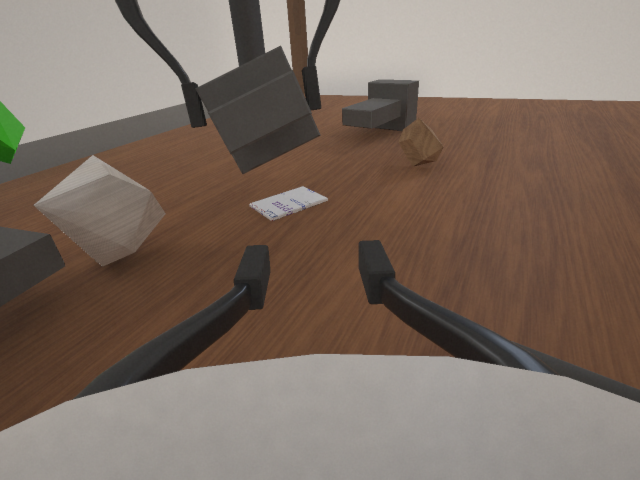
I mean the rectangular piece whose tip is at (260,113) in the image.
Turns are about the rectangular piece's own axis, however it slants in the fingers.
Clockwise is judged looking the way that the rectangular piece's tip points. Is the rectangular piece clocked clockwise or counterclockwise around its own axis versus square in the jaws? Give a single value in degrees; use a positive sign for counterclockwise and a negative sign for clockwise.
-17
